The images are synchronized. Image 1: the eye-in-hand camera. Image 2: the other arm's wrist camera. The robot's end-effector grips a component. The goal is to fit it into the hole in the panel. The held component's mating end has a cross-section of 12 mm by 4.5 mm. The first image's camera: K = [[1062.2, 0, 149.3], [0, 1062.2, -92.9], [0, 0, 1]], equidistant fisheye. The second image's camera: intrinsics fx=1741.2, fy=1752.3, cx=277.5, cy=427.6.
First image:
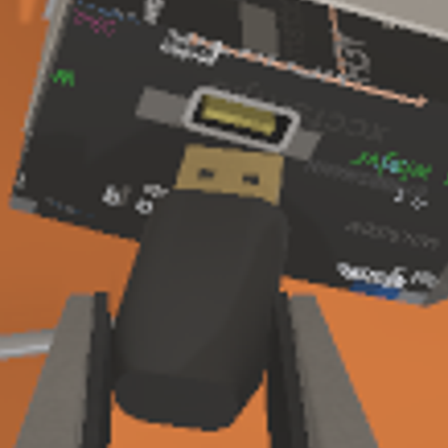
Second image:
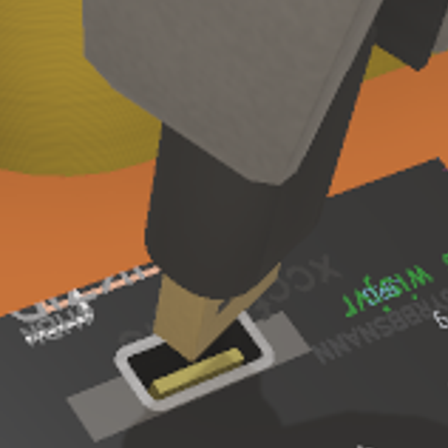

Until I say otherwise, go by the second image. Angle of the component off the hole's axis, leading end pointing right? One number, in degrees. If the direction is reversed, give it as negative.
+6
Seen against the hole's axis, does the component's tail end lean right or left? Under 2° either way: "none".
left
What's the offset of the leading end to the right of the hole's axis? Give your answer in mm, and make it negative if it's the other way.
-0.4
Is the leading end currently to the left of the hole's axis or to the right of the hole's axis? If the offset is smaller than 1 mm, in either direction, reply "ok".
ok
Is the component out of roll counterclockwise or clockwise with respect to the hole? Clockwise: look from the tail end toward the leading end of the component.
counterclockwise
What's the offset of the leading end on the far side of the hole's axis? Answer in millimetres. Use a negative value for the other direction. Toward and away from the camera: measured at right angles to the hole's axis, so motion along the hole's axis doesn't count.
-0.9
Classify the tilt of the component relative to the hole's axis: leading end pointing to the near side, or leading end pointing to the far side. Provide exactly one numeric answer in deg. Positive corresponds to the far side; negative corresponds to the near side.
+7
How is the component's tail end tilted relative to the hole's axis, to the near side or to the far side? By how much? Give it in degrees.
7° to the near side
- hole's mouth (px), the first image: (241, 120)
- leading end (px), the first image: (234, 163)
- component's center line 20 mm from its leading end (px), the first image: (208, 270)
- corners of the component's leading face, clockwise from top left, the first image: (187, 143), (283, 154), (281, 183), (186, 172)
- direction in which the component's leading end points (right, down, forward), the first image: [0.20, -0.39, 0.90]
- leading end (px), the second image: (215, 305)
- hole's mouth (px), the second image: (195, 357)
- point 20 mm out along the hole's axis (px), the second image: (259, 219)
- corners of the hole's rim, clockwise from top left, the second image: (123, 358), (235, 314), (265, 356), (154, 403)
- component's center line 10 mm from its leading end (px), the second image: (230, 239)
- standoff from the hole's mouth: 8.9 mm
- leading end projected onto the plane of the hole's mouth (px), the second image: (188, 363)
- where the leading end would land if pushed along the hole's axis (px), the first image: (233, 119)
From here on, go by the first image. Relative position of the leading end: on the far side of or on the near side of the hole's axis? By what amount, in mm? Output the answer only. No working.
0.1 mm to the near side
